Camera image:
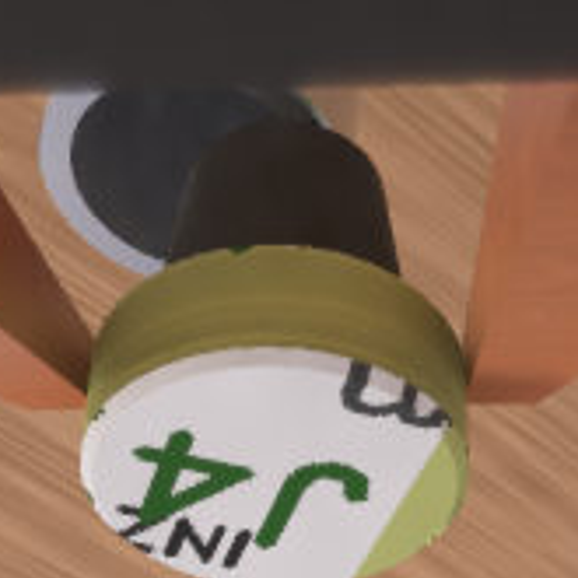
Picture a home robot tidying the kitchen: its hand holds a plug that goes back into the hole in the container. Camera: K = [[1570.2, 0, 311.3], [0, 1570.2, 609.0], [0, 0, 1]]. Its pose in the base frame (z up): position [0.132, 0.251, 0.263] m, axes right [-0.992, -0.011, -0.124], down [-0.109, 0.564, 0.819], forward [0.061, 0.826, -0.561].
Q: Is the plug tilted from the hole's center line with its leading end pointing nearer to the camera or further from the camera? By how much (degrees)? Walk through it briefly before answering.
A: Leading end at [285, 199]
30 mm back along its center line: [276, 445]
If it were straight, that would be at [238, 436]
The difference has a component of 1.6 px further from the camera
At about 7.58 px/mm, that's 1.6 / 7.58 = 0.2 mm
Its rear end leans asin(0.2 / 30) = 0° that way
Answer: 0 deg
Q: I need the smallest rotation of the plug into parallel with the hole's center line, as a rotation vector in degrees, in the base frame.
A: [2, 6, 0]
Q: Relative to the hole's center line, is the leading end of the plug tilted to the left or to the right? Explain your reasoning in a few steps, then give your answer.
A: Leading end at [285, 199]
30 mm back along its center line: [276, 445]
If it were straight, that would be at [238, 436]
The difference has a component of 39.3 px to the right
At about 11.77 px/mm, that's 39.3 / 11.77 = 3.3 mm
Its rear end leans asin(3.3 / 30) = 6° that way, so its leading end points to the left
Answer: Left
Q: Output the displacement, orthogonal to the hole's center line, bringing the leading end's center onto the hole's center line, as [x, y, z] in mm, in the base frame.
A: [9.6, 0.5, 0.0]
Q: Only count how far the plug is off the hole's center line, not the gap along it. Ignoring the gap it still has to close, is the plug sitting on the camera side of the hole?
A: Yes
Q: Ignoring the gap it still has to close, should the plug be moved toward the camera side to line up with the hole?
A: No
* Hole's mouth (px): [191, 177]
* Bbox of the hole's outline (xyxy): [70, 73, 311, 269]
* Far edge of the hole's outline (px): [174, 264]
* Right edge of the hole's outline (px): [309, 207]
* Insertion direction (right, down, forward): [0.12, -0.82, 0.56]
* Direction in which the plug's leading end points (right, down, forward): [0.02, -0.84, 0.54]
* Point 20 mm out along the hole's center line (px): [153, 325]
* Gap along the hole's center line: 2.3 mm
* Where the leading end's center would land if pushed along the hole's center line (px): [288, 182]
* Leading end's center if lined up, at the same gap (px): [187, 193]
